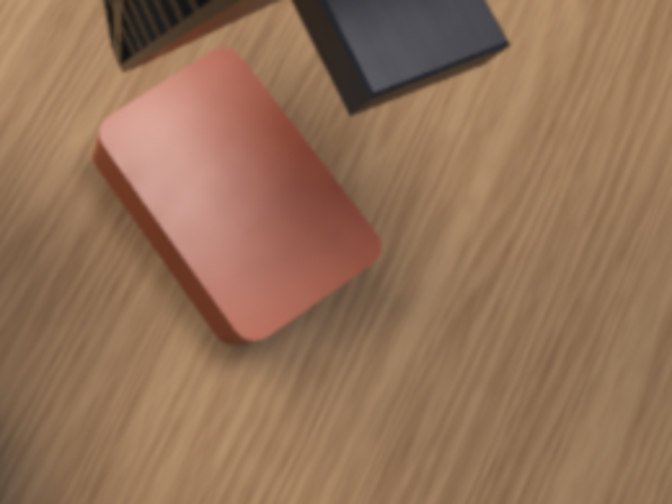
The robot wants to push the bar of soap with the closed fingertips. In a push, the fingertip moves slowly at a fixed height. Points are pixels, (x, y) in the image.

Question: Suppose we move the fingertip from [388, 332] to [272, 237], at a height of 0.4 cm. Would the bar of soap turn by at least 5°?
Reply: No.
